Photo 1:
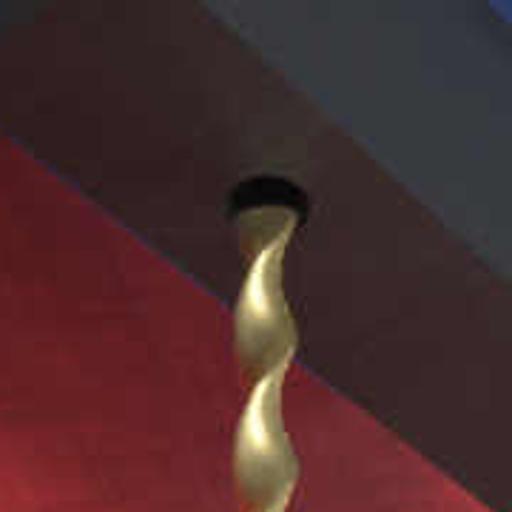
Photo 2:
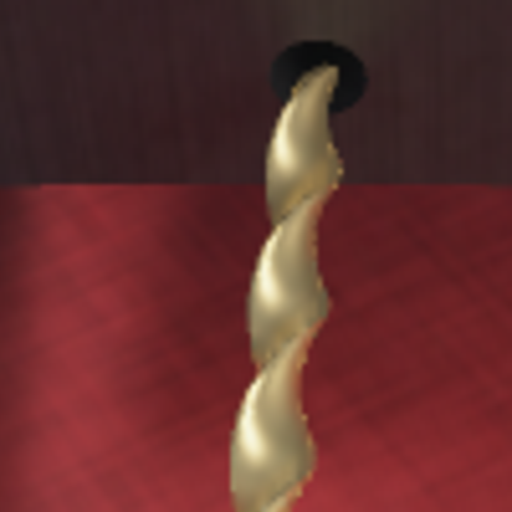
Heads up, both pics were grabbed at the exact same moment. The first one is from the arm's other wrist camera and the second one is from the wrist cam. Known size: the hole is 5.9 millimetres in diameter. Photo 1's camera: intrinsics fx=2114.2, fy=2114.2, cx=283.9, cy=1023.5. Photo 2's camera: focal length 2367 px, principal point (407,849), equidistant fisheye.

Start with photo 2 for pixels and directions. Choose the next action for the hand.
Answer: It's lined up and straight, so slide it straight in.

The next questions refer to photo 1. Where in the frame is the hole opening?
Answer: (267,207)

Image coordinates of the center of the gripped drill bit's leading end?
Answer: (265,217)

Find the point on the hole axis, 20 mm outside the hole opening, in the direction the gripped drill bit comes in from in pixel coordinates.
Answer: (267,438)

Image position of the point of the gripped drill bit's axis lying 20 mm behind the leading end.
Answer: (264,449)

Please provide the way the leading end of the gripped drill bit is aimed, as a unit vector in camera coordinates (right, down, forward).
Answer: [0.00, -0.91, 0.41]

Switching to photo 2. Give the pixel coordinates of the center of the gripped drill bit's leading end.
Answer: (313,89)

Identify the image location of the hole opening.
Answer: (318,78)

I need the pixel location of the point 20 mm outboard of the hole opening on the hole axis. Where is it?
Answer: (292,313)

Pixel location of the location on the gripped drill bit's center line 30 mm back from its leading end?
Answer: (272,467)

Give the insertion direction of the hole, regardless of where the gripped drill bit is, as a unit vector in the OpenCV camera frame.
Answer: [0.04, -0.85, 0.53]

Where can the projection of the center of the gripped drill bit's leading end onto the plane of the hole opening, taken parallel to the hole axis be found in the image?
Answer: (314,78)

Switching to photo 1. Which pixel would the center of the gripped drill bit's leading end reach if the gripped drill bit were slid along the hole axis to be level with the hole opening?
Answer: (265,205)
